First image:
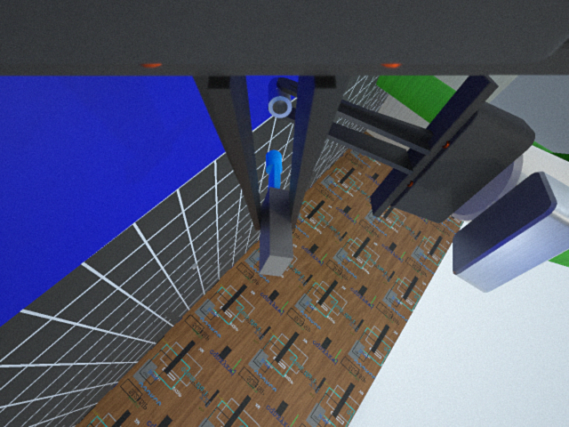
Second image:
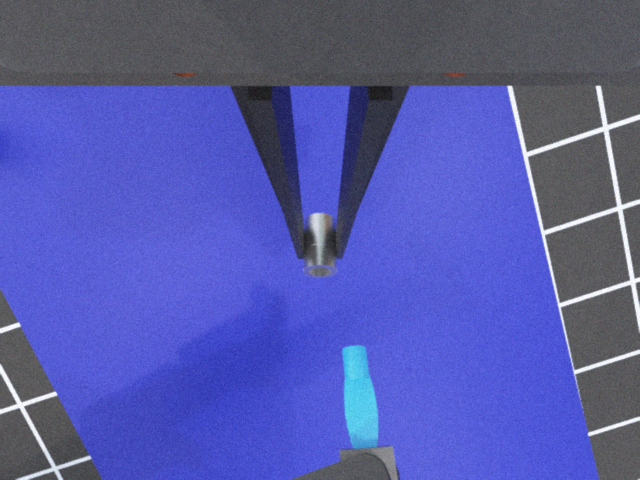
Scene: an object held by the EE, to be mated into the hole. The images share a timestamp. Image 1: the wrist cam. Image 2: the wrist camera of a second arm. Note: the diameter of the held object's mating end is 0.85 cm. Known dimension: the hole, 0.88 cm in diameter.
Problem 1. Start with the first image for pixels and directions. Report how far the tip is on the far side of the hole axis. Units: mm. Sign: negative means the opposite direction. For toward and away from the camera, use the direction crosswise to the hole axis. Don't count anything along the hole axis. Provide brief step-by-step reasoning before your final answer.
The first image: tip at (273, 155), hole at (280, 107)
The second image: tip at (353, 348), hole at (320, 271)
Let g be the gap along the axis, d the offset away from the first image's camera, and s the offset to the right in the first image
s ≈ -4.9 mm
In the first image it looks 24.4 mm out along the axis: 0.49 g + 0.87 d + 0.02 s = 24.4
In the second image it looks 27.5 mm out along the axis: 0.92 g - 0.15 d - 0.36 s = 27.5
Solving: g = 29.8 mm, d = 11.4 mm
Final answer: 11.4

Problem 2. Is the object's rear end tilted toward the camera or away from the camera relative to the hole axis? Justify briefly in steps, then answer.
If it were straight, the object would be seen about 38° from end-on
It's seen about 42° from end-on
Its rear end leans 42 - 38 = 4° away from the camera, so its tip points toward the camera
Final answer: Away
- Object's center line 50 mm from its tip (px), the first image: (275, 233)
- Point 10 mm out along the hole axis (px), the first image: (280, 116)
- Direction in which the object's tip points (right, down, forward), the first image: [-0.03, -0.80, 0.60]
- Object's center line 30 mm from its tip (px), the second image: (364, 444)
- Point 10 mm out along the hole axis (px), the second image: (320, 295)
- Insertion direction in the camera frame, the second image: [0.00, -0.88, 0.48]
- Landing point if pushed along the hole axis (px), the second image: (350, 272)
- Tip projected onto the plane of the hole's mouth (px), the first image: (272, 124)

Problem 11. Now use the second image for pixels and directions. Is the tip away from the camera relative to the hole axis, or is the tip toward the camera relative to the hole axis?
Away
